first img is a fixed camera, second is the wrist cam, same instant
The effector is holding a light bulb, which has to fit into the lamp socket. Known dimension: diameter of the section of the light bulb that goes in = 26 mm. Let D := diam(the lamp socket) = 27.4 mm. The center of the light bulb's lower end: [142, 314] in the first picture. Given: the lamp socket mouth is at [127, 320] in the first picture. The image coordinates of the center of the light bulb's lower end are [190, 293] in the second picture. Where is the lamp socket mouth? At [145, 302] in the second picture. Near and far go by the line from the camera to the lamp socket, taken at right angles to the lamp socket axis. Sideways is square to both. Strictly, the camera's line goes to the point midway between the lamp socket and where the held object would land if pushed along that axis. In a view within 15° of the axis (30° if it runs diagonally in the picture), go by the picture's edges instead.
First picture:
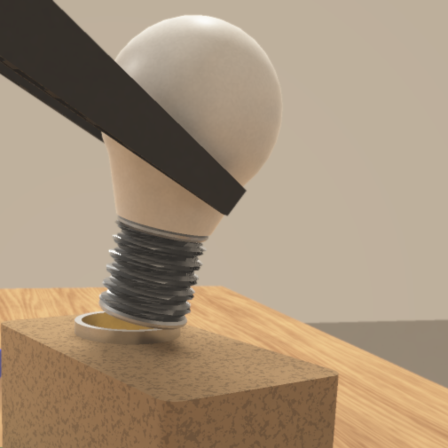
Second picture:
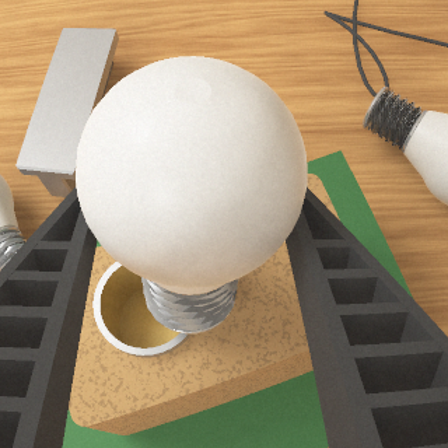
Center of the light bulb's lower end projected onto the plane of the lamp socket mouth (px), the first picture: [141, 329]
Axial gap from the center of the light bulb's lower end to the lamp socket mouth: 4.2 mm
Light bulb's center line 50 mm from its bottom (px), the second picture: [191, 187]
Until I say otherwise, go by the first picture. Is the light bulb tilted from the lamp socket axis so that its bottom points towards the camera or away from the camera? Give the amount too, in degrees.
Away, 4 deg
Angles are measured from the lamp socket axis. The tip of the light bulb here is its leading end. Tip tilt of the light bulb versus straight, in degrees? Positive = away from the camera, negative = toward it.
+4°
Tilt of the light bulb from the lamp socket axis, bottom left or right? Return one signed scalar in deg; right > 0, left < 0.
-11
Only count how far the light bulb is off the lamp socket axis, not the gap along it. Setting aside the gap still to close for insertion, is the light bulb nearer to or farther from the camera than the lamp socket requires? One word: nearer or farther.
nearer
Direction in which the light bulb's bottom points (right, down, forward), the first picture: [-0.21, 0.94, 0.26]
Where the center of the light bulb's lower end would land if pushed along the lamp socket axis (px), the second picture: [192, 297]
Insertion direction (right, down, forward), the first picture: [-0.02, 0.98, 0.19]
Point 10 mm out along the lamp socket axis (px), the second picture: [139, 292]
